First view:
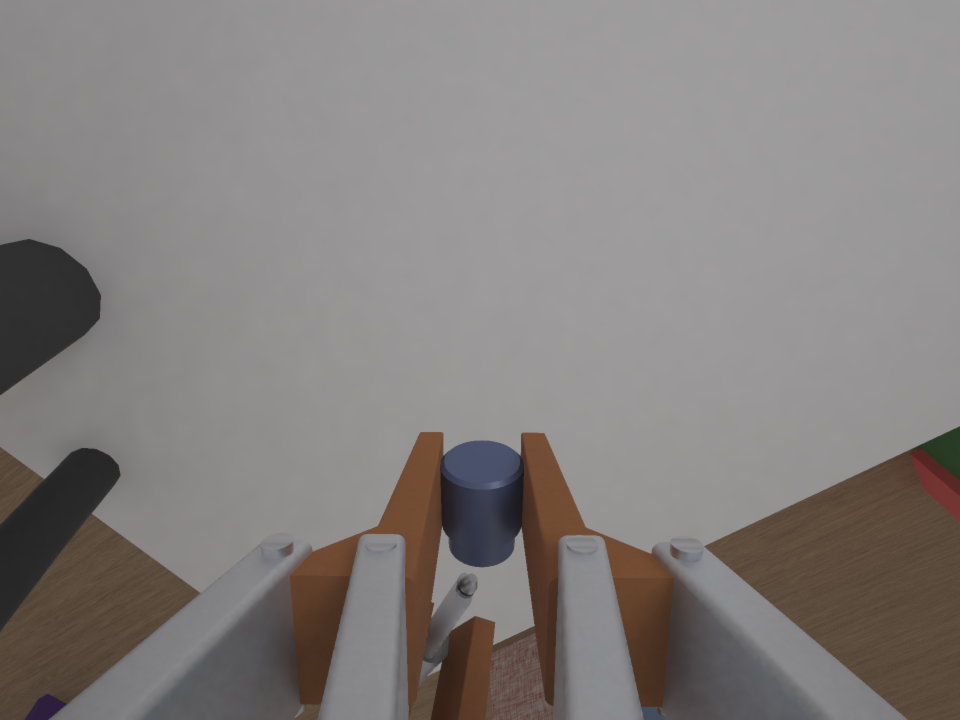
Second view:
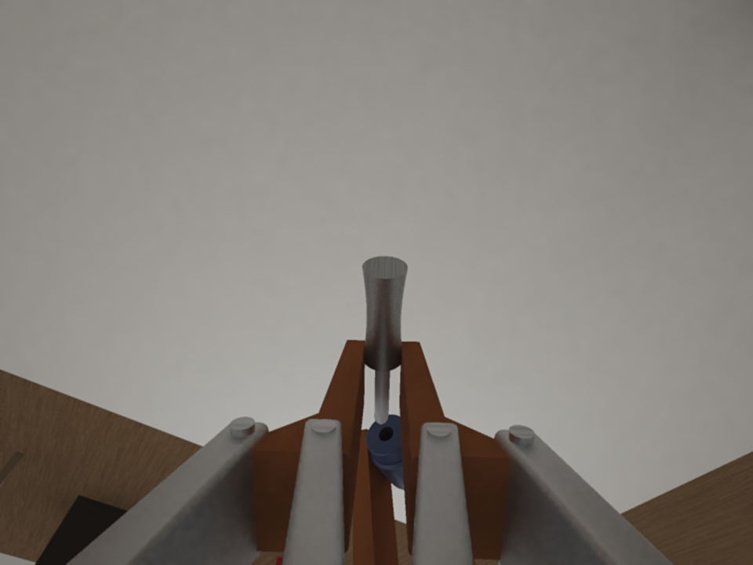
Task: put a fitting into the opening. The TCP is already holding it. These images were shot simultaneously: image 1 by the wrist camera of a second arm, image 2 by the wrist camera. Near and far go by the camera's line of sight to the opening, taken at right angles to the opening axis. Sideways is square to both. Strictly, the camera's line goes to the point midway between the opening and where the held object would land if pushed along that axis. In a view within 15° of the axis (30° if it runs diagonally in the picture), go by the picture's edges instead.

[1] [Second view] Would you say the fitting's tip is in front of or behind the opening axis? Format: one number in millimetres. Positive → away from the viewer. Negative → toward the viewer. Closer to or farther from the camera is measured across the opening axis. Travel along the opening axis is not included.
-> -2.4

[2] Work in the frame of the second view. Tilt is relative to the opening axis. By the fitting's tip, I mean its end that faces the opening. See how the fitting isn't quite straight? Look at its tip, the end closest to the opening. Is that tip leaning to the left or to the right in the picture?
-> Left

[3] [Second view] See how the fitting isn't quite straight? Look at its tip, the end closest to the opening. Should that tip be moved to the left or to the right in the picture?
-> Right

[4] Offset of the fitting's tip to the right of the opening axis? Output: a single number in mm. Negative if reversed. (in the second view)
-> 1.0
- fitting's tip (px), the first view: (472, 578)
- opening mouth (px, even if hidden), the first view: (481, 544)
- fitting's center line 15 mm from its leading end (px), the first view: (449, 612)
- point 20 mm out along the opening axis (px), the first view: (481, 605)
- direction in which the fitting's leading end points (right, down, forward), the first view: [0.41, -0.78, -0.48]
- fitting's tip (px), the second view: (381, 422)
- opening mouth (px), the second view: (386, 433)
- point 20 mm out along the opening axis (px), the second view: (361, 402)
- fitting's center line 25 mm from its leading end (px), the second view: (382, 366)
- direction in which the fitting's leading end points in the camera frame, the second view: [-0.01, 0.85, 0.53]
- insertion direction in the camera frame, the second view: [0.41, 0.71, 0.57]
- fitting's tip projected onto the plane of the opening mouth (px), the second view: (391, 436)
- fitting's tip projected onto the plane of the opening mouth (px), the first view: (472, 548)
